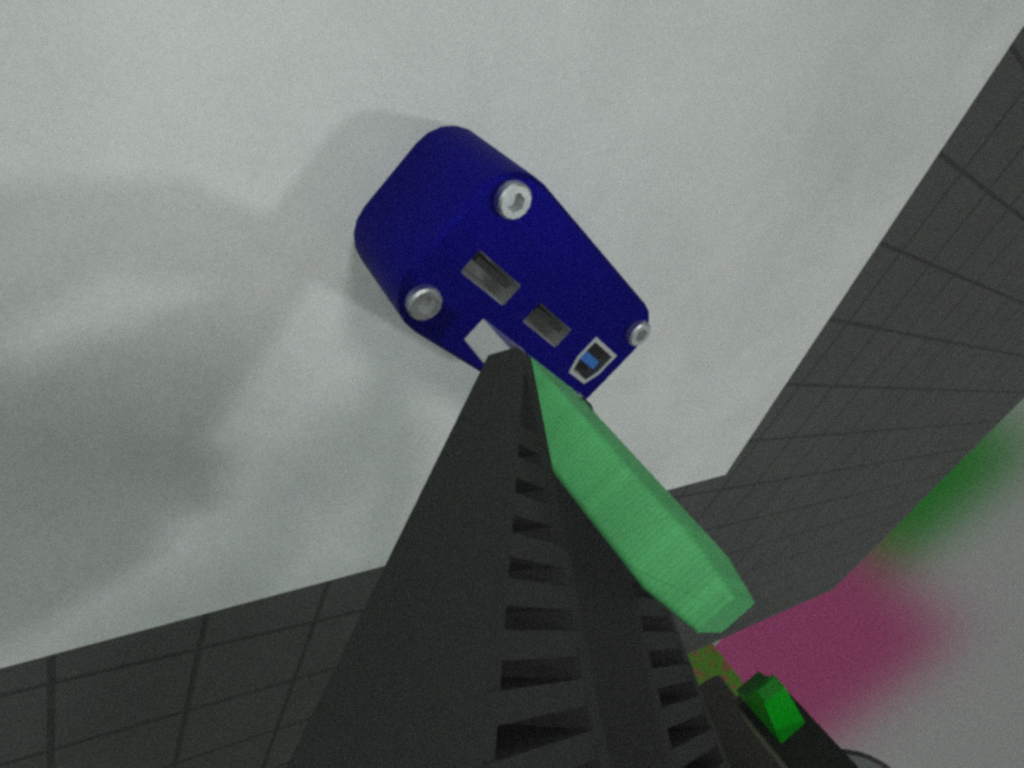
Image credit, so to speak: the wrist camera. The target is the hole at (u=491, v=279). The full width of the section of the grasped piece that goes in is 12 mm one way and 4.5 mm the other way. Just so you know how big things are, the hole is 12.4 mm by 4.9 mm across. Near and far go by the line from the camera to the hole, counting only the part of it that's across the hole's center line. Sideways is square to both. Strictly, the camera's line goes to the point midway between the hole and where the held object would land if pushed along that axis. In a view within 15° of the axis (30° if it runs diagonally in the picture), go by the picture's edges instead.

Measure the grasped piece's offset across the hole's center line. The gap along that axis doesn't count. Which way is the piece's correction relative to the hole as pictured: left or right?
Right

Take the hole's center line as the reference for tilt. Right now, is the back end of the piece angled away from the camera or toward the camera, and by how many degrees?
Away from the camera, 2.9 degrees

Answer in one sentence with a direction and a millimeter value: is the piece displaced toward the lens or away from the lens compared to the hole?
It is displaced 1 mm away from the lens.

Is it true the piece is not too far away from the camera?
No

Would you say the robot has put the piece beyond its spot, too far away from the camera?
Yes
